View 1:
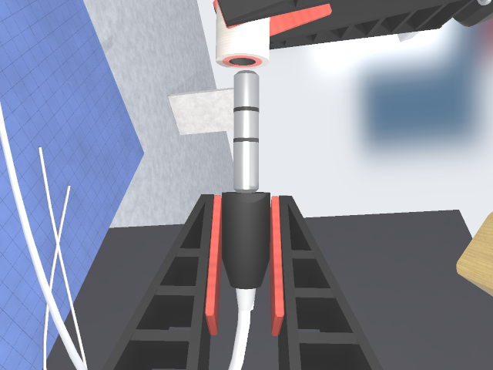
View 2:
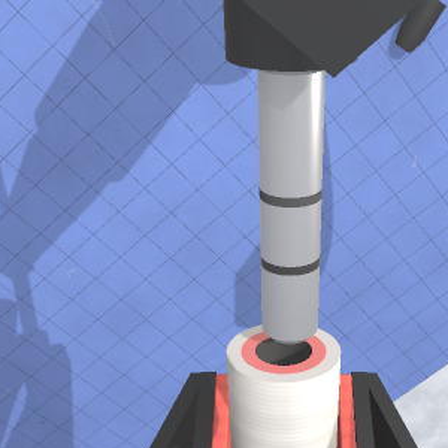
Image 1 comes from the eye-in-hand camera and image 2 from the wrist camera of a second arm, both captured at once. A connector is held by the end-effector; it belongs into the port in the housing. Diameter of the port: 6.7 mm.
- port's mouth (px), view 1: (242, 61)
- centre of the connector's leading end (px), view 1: (246, 72)
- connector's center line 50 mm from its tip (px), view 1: (245, 271)
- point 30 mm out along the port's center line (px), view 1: (240, 180)
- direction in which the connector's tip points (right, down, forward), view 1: [0.00, -1.00, -0.02]
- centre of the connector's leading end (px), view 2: (289, 333)
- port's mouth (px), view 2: (283, 350)
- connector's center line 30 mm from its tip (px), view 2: (291, 56)
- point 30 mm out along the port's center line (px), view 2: (283, 85)
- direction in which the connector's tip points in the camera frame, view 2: [0.00, 0.84, 0.55]
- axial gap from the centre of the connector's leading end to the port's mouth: 2.9 mm
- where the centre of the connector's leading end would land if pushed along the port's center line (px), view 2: (289, 355)
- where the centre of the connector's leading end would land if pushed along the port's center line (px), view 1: (246, 60)
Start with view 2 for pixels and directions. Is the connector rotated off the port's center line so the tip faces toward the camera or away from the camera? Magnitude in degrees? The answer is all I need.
away, 1 degree
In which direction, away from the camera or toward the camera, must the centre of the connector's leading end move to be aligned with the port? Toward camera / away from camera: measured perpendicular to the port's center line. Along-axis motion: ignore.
away
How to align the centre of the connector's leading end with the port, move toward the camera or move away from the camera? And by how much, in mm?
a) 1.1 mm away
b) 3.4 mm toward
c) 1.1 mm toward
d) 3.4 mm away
a
